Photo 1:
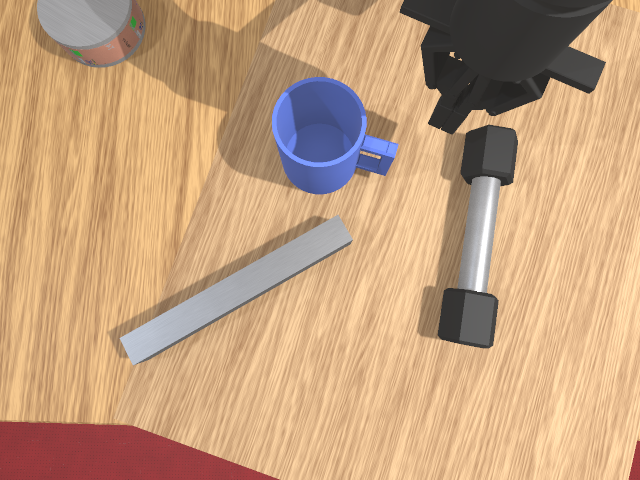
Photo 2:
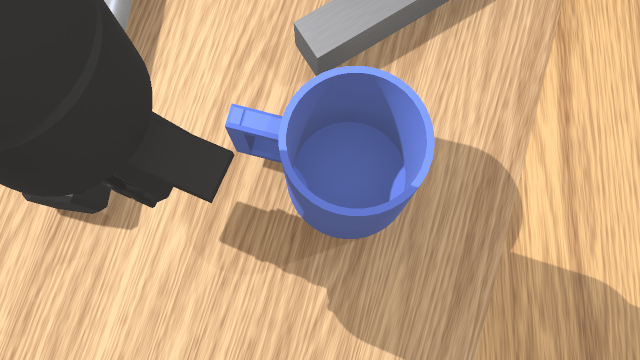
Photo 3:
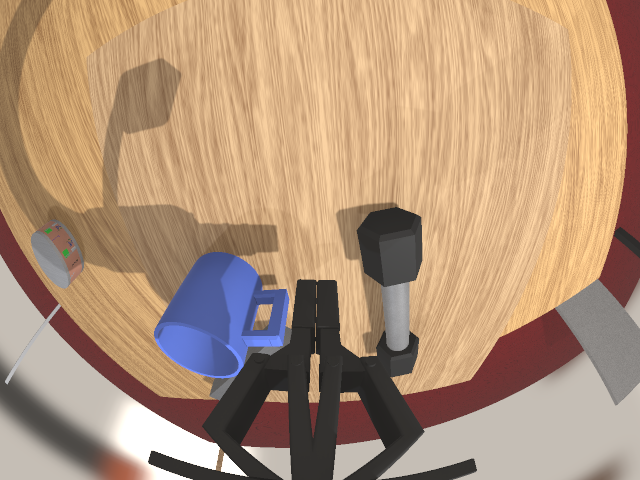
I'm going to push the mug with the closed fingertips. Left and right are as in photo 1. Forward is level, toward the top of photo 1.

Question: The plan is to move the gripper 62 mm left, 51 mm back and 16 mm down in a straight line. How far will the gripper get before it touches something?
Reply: About 33 mm
